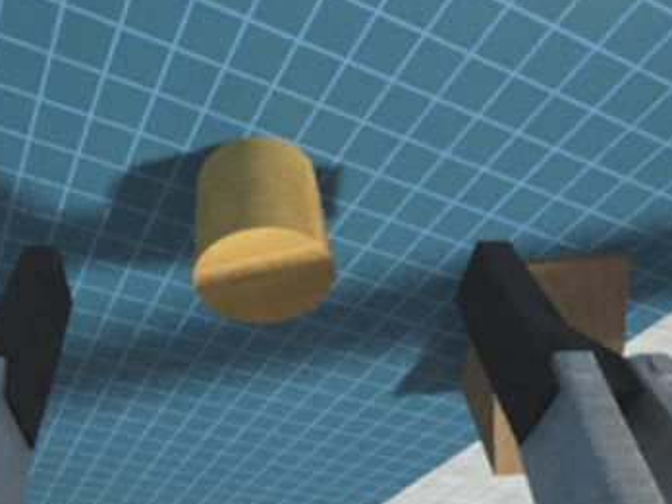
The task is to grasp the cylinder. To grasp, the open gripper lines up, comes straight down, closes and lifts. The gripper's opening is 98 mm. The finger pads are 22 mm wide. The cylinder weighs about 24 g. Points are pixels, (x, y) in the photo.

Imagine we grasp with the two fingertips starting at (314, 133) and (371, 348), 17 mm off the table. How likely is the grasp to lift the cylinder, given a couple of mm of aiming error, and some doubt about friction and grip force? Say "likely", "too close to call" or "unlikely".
unlikely
